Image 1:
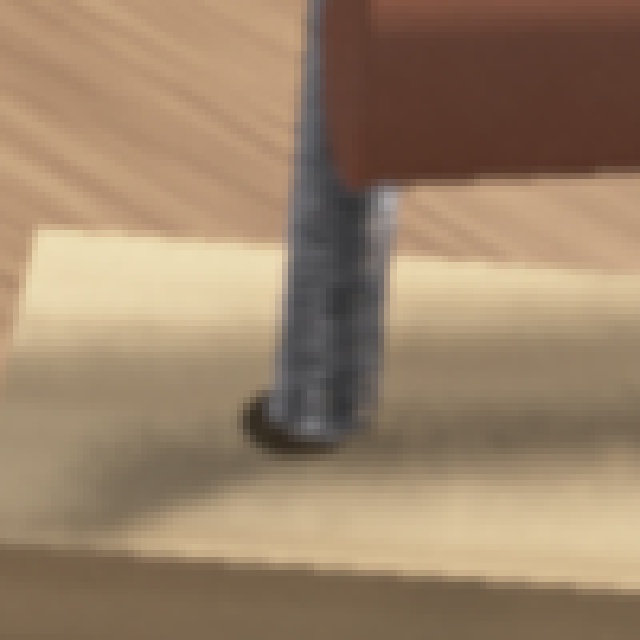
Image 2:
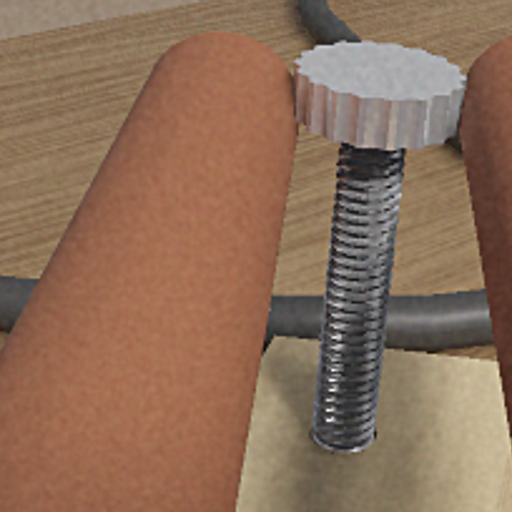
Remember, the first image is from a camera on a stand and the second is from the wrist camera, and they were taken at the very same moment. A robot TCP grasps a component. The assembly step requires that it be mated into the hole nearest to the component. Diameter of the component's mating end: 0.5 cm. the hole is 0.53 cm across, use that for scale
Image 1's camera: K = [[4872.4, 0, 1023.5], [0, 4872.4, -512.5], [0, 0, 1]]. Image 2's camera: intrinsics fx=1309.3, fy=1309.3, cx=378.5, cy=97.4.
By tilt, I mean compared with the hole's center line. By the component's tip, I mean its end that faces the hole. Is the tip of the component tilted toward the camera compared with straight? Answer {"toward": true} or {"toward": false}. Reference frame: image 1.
{"toward": true}
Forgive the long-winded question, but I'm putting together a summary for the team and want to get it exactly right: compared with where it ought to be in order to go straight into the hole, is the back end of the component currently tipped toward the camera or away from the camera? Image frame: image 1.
Away
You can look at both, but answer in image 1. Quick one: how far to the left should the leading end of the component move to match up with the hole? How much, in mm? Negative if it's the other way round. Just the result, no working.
1.1
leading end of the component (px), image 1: (323, 413)
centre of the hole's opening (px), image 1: (299, 421)
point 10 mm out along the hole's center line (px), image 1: (312, 243)
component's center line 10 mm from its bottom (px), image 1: (341, 223)
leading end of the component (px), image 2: (342, 436)
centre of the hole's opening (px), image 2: (343, 432)
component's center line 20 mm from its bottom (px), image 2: (366, 205)
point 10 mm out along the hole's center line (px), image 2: (342, 319)
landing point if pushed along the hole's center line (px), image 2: (342, 440)
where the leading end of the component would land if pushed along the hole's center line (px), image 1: (323, 420)
